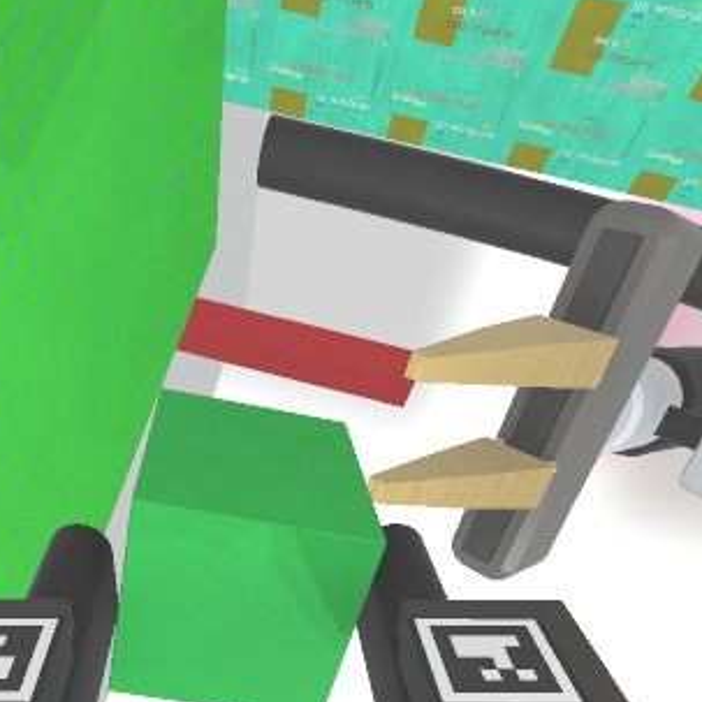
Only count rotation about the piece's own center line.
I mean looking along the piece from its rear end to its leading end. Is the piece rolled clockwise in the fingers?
Yes
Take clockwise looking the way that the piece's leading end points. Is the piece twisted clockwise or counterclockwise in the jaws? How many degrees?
Clockwise, 11.2°
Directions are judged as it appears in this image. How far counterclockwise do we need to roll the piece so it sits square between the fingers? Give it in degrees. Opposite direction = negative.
11.2
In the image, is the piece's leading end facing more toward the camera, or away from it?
Away
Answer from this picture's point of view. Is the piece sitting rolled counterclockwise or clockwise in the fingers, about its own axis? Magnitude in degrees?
Clockwise, 11.2°
